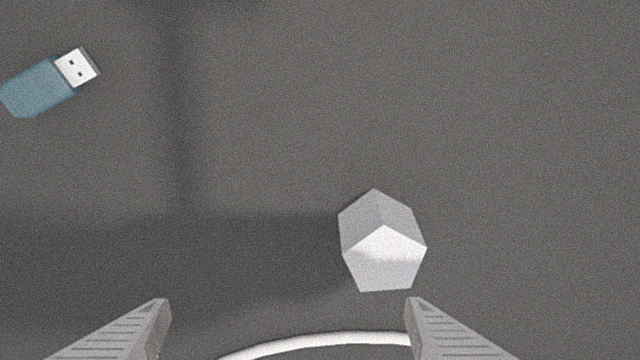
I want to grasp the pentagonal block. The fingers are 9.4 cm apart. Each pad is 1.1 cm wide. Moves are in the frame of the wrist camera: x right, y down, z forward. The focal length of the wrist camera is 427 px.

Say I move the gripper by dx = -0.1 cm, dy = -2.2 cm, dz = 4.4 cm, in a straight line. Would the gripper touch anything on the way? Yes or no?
Yes

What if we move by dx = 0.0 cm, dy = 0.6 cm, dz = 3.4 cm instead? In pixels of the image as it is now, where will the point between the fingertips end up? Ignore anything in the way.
[293, 298]
